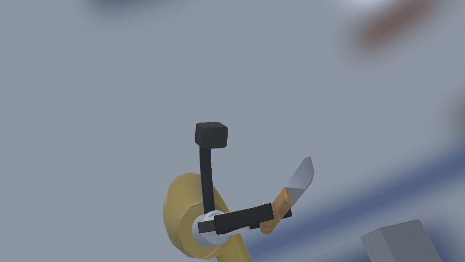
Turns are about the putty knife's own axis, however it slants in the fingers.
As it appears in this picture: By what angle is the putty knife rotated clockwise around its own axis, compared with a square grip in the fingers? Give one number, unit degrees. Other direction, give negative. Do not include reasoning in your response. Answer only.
16
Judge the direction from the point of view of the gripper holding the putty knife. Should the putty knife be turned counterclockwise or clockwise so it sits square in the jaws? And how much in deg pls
Clockwise, 16 degrees
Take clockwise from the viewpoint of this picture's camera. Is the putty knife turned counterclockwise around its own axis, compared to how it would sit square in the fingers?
No
